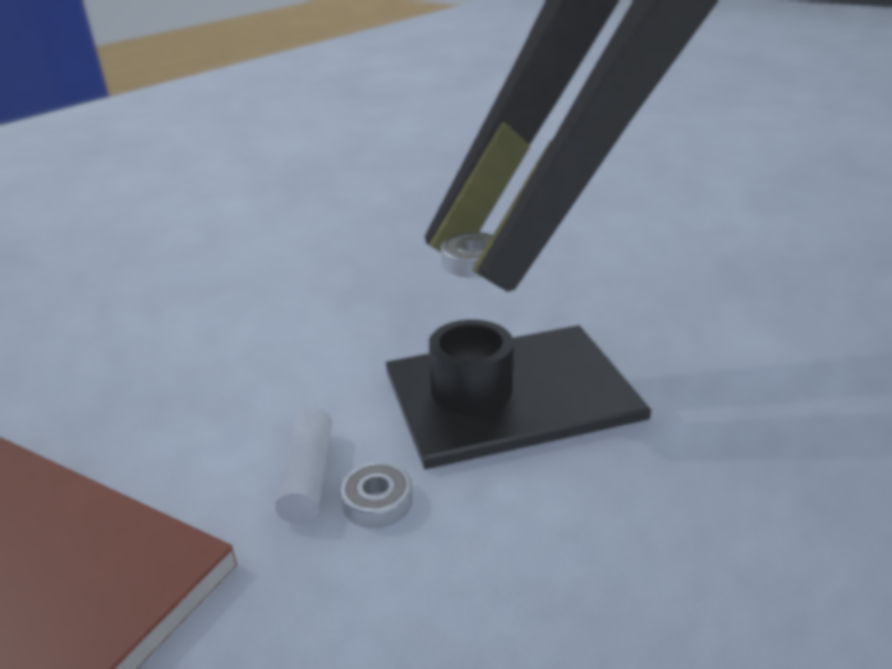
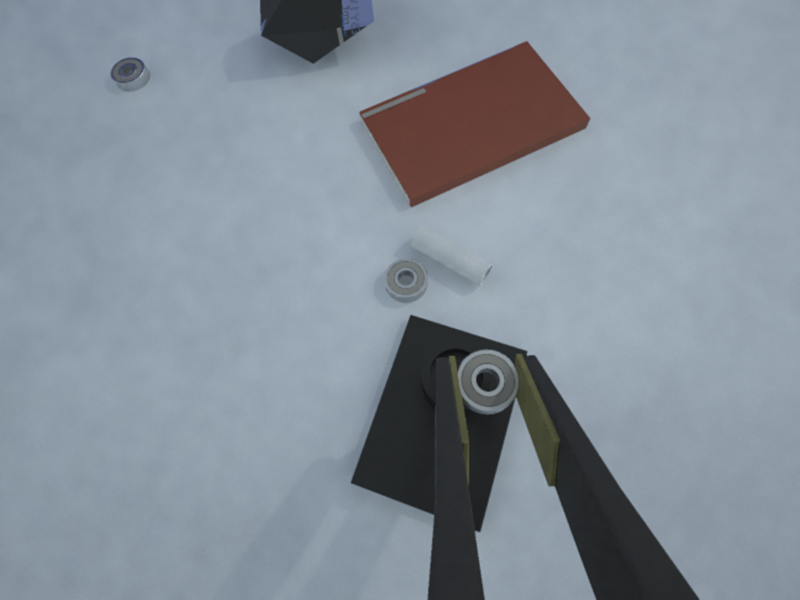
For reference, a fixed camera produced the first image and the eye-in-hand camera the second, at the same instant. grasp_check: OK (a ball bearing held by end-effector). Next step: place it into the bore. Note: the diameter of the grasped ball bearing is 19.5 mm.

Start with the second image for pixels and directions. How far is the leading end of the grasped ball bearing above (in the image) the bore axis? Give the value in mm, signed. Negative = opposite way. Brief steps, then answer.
Leading end at (485, 383), bore at (456, 374)
Gap along the axis ≈ 21.4 mm
Pushed straight in, it lands at (478, 394)
Its miss has a component of 20.2 px down in the image
Scale that way ≈ 2.72 px/mm
Offset = 20.2 / 2.72 = 7.4 mm
So: -7.4

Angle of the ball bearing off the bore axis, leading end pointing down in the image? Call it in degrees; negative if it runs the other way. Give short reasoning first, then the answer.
Leading end at (485, 383)
10 mm back along its center line: (489, 377)
If it were straight, that would be at (489, 377)
The difference has a component of 0.0 px up in the image
At about 3.3 px/mm, that's 0.0 / 3.3 = 0.0 mm
Its rear end leans asin(0.0 / 10) = 0° that way
So: 0
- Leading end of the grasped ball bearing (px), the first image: (473, 262)
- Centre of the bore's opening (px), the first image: (470, 341)
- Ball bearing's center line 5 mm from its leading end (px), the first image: (473, 247)
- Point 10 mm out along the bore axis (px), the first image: (470, 313)
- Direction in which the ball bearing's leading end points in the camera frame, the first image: [0.03, 0.84, 0.54]
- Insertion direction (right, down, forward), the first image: [0.03, 0.84, 0.54]
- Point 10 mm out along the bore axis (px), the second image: (458, 368)
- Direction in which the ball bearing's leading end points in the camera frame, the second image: [0.05, 0.35, 0.93]
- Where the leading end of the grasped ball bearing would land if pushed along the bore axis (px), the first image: (474, 322)
